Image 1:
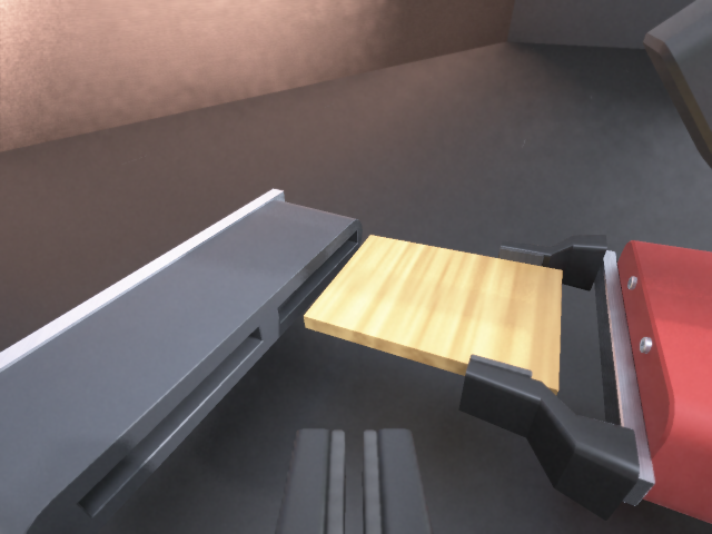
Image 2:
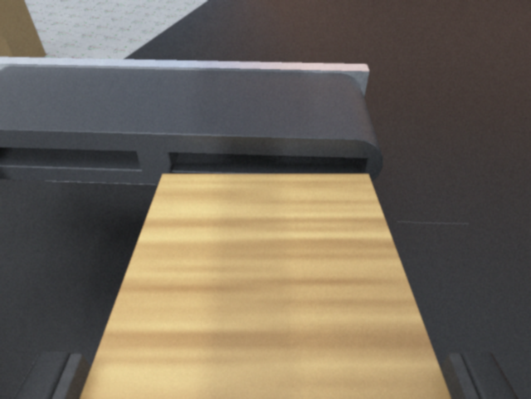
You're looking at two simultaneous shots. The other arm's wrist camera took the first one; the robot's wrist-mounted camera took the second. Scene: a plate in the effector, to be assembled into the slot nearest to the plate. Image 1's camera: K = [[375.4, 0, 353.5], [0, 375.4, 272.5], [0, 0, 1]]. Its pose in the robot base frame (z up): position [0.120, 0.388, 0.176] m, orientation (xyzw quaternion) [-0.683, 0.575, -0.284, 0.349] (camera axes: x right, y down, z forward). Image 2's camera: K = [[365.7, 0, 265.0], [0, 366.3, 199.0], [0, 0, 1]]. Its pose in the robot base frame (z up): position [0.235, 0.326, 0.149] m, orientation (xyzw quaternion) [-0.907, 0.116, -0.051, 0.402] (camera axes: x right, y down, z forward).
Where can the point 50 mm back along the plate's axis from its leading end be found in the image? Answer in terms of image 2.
(265, 307)

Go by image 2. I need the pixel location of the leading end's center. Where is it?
(265, 181)

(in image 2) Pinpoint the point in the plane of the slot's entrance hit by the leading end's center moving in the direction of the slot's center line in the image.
(266, 163)

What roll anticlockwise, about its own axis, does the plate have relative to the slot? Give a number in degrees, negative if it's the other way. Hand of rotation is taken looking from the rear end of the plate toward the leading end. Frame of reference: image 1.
0

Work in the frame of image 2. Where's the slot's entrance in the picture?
(267, 165)

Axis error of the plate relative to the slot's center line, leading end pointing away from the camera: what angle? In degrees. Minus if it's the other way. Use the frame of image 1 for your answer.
-1

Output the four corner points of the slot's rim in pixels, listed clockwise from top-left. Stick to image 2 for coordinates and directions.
(168, 152), (368, 158), (363, 177), (172, 171)

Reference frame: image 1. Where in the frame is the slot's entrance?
(324, 270)

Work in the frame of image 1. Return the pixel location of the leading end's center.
(341, 275)

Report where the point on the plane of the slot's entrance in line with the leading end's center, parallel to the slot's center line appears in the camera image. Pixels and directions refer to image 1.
(324, 269)

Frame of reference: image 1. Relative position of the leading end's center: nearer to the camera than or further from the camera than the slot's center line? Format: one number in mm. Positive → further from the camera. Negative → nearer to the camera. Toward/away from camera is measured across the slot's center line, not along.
-0.5

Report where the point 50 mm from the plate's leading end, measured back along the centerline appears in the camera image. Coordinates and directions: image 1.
(447, 299)

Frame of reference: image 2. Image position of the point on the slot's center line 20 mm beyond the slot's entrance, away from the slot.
(264, 202)

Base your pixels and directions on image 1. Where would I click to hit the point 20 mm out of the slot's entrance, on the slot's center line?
(360, 282)
